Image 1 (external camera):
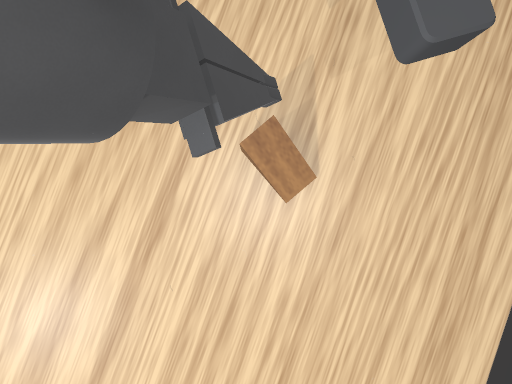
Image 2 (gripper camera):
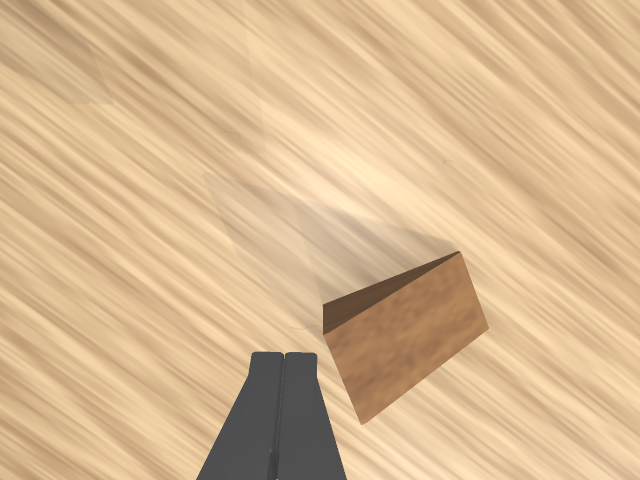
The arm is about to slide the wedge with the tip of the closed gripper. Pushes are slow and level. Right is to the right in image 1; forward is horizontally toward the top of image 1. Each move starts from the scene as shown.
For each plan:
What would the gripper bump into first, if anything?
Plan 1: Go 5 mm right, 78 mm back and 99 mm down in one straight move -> The wedge
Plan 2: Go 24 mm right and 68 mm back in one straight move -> Nothing
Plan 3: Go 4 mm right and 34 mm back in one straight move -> Nothing
